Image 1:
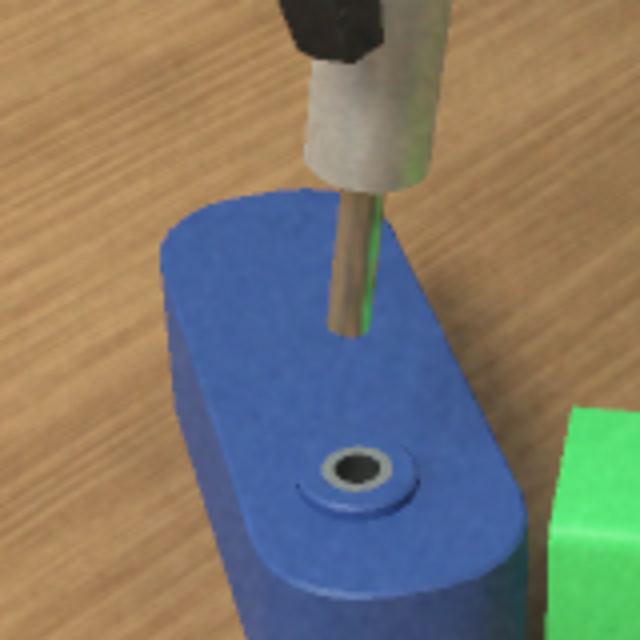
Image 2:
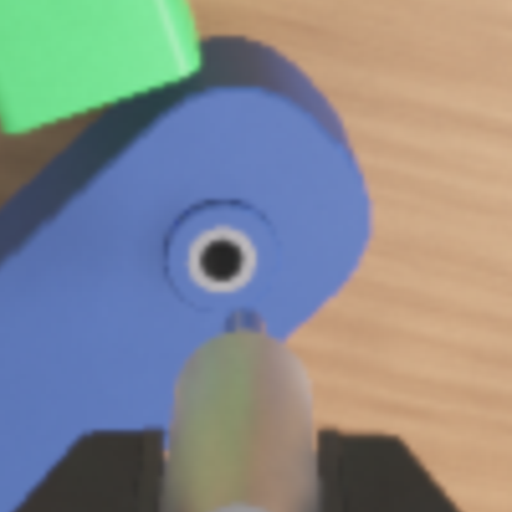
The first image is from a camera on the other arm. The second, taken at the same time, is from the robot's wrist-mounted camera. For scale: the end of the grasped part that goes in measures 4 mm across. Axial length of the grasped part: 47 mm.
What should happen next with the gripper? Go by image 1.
Tilt the grasped part's back end 7° left, pivoting on its tip. Move the grasped part 1.2 mm farther from the camera. Then push it straight in.
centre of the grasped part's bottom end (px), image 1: (347,329)
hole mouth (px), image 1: (357,469)
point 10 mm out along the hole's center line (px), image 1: (354,385)
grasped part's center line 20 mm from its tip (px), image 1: (369,139)
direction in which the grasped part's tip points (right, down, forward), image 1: [-0.06, 0.79, 0.61]
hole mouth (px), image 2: (221,260)
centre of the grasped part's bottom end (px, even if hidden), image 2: (244,328)
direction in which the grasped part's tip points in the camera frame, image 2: [-0.04, -0.06, 1.00]
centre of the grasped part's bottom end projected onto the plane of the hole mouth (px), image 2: (234,257)
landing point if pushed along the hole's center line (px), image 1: (353,477)
